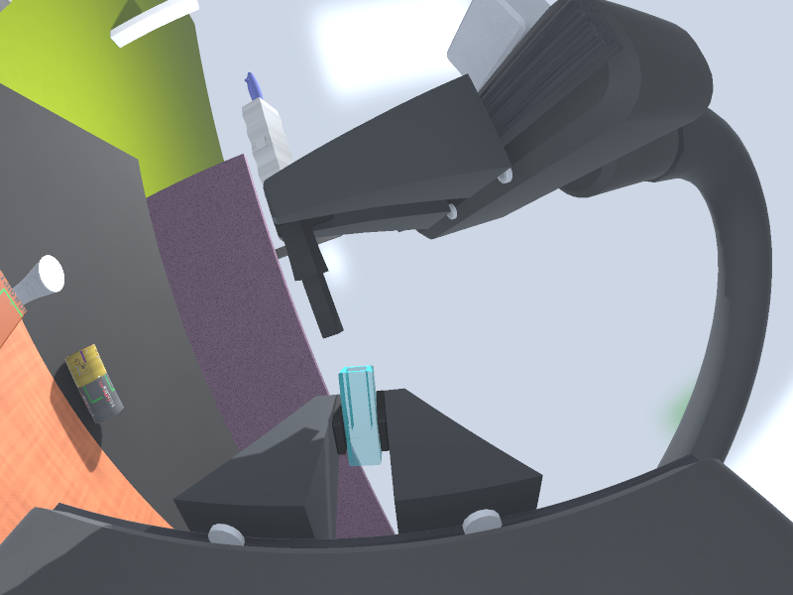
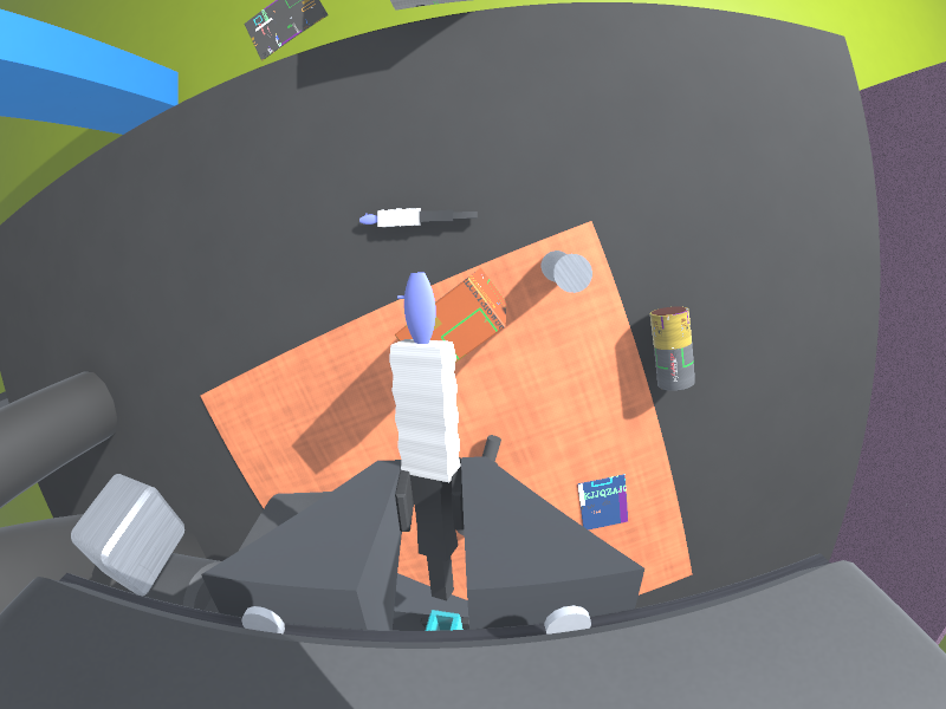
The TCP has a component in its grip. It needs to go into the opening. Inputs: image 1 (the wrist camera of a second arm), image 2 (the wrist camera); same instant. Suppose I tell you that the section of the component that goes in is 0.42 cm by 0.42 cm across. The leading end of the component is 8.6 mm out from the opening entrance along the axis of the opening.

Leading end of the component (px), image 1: (333, 334)
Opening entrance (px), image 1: (356, 368)
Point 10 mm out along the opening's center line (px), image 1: (352, 327)
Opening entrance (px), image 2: (442, 623)
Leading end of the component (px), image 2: (442, 593)
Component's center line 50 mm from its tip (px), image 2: (426, 410)
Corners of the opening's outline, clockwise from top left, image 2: (435, 614), (453, 617), (449, 632), (431, 629)
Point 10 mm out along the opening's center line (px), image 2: (437, 606)
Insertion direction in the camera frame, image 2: [0.06, 0.87, 0.49]
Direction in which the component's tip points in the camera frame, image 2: [0.03, 0.97, 0.24]
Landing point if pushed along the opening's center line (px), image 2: (446, 608)
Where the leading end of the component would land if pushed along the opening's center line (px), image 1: (337, 369)
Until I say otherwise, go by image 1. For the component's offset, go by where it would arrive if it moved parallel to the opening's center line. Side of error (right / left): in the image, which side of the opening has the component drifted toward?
Left
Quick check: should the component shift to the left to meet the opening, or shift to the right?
It should shift to the right.
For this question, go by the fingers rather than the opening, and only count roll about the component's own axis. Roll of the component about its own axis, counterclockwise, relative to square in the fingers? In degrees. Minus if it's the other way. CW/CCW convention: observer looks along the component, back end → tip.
-25
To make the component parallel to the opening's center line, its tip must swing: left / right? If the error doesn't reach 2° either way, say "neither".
Left
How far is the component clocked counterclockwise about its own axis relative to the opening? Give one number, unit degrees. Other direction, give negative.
-11
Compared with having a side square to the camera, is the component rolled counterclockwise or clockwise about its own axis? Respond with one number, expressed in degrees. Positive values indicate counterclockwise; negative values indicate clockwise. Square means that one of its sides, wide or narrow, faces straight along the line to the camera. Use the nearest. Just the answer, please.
-22
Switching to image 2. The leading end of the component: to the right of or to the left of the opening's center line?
Right
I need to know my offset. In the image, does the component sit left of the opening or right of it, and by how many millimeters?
Right of it, 2.2 mm
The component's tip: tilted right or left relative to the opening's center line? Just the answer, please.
Left
